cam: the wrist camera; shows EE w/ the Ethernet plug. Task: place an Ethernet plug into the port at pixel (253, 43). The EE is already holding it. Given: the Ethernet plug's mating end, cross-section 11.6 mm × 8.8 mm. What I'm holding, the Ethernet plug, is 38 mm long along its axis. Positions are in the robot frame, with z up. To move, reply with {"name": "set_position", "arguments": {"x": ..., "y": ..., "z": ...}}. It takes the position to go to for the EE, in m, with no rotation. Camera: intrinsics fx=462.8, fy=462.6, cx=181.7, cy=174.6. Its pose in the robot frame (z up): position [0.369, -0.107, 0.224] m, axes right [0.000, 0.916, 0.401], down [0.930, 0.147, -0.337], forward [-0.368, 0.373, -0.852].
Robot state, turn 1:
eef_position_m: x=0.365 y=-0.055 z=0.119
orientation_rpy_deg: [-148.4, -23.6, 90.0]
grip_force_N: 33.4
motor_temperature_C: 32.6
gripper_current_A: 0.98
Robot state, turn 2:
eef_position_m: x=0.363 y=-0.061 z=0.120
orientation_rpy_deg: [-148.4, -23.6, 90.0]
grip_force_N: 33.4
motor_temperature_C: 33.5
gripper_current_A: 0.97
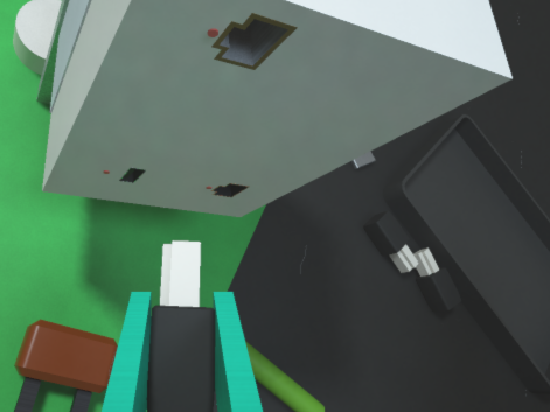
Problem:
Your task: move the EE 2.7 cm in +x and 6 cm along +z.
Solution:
{"name": "set_position", "arguments": {"x": 0.390, "y": -0.061, "z": 0.180}}

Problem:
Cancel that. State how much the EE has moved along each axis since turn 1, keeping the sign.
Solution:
x=-0.002 y=-0.006 z=0.001
